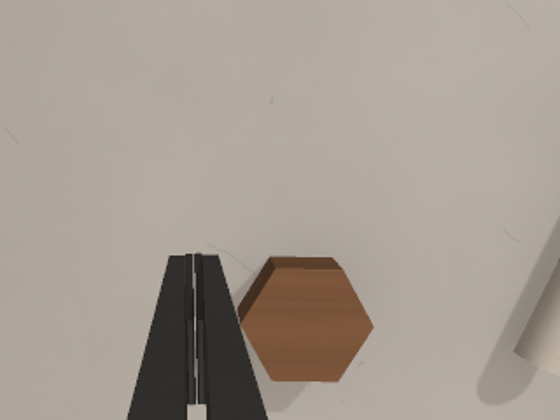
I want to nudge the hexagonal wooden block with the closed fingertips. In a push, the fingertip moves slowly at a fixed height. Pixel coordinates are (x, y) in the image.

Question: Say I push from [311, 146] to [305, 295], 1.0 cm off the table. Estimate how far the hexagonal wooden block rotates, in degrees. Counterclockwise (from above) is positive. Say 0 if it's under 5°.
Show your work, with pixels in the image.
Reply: In the image, it goes mostly down.
The center of mass is at [303, 317].
The push's line passes through the center of mass.
Pushing down, through the center of mass, slides it with almost no turn.
Answer: 0
